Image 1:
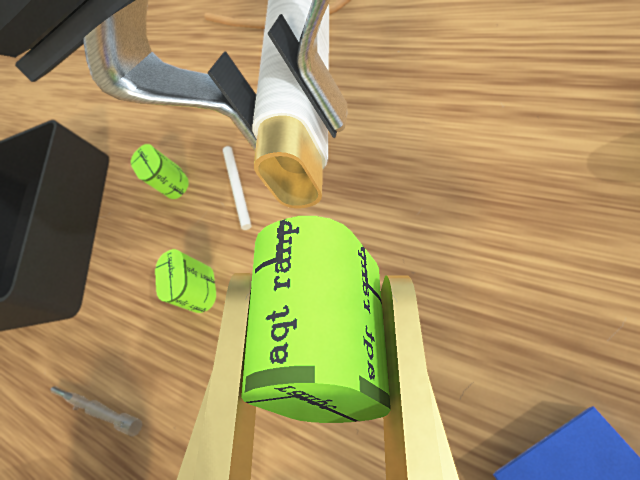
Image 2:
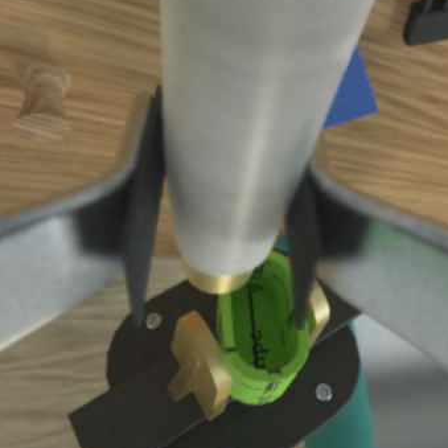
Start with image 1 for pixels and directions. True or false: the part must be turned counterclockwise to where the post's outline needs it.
False

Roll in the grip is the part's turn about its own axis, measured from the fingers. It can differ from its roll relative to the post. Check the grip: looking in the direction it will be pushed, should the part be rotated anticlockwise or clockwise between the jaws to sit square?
It should be rotated clockwise between the jaws.

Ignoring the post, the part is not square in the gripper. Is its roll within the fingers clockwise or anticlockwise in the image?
Anticlockwise

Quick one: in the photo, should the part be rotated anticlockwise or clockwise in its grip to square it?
It should be rotated clockwise in its grip.

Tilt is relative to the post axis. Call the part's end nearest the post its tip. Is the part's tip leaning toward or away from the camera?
It's leaning away from the camera.

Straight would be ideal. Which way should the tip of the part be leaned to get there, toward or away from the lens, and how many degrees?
Toward the lens, 3°

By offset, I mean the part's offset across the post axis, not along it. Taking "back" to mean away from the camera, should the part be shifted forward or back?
back

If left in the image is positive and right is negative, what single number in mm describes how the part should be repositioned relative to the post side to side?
+7.4 mm

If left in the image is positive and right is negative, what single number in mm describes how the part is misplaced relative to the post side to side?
-7.4 mm
